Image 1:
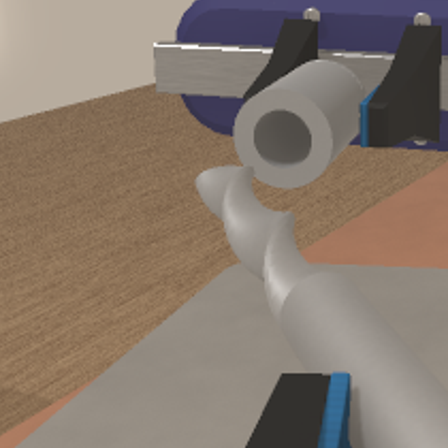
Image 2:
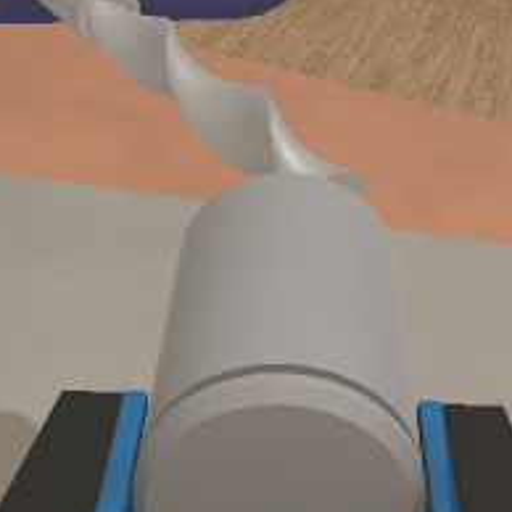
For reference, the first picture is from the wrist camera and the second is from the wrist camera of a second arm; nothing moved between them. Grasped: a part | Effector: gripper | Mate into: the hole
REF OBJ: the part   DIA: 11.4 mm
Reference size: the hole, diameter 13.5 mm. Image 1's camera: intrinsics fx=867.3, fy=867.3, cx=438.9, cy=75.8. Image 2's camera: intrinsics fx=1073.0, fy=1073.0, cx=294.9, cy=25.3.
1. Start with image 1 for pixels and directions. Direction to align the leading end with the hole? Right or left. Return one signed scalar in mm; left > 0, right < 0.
-5

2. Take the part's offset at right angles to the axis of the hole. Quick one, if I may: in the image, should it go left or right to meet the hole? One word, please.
right

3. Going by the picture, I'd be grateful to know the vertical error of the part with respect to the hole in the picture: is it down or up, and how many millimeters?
Down, 2 mm

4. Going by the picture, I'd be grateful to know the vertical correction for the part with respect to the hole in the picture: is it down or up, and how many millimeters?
Up, 2 mm
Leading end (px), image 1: (224, 178)
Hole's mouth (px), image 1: (282, 139)
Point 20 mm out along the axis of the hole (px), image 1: (248, 168)
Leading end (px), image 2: (331, 193)
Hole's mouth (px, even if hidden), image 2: (287, 268)
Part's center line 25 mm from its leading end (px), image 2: (227, 111)
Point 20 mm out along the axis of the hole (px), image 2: (290, 175)
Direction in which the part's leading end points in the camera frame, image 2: [0.56, 0.35, -0.75]
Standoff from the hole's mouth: 20 mm
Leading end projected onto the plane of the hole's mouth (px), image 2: (334, 289)
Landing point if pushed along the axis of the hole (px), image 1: (260, 148)

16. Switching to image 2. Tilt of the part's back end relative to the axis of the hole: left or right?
Left

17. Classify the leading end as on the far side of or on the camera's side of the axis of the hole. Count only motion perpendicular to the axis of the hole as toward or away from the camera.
Far side

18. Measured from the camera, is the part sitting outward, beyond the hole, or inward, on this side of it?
Outward
